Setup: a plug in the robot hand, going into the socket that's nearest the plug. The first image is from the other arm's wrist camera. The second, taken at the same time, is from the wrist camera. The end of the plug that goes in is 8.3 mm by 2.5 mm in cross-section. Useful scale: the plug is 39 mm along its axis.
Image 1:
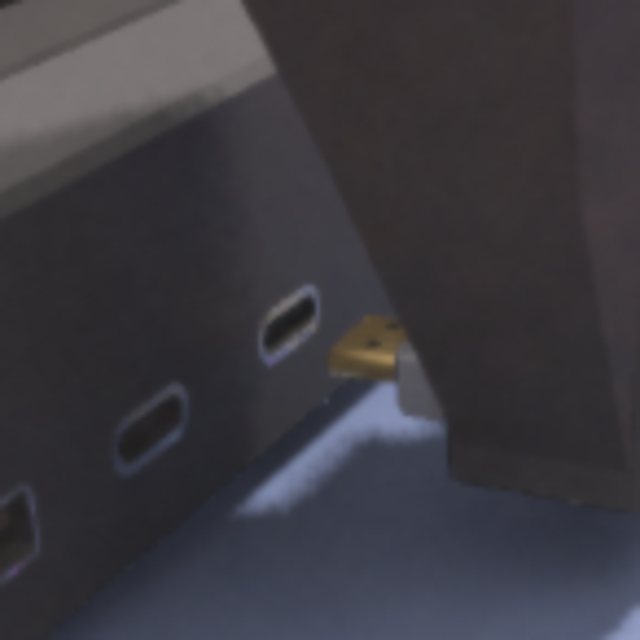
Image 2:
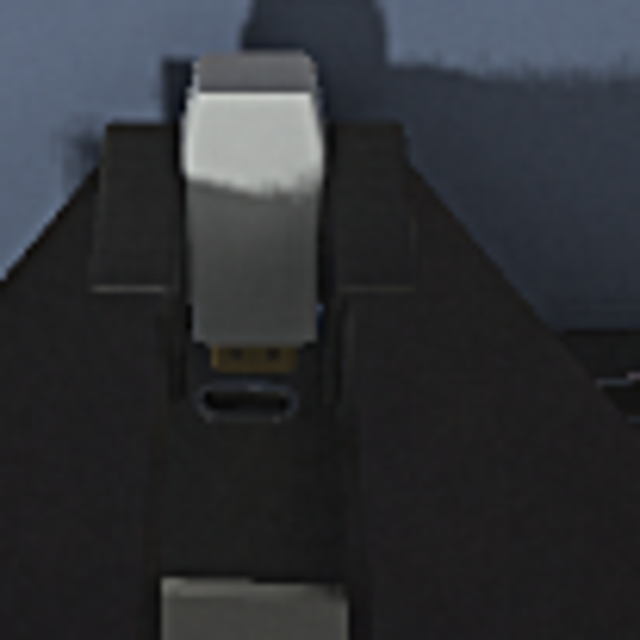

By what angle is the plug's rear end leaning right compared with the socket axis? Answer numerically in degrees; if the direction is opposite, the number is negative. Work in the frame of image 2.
0
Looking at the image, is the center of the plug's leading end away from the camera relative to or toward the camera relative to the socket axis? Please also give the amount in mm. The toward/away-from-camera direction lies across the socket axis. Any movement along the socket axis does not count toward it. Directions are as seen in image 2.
0 mm
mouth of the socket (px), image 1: (289, 324)
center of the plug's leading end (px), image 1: (349, 343)
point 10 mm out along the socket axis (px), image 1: (395, 340)
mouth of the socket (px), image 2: (246, 401)
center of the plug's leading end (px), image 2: (254, 363)
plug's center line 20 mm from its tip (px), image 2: (254, 232)
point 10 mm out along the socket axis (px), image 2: (245, 344)
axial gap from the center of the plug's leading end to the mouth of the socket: 6 mm
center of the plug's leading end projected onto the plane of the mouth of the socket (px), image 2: (254, 397)
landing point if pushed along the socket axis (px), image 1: (285, 334)
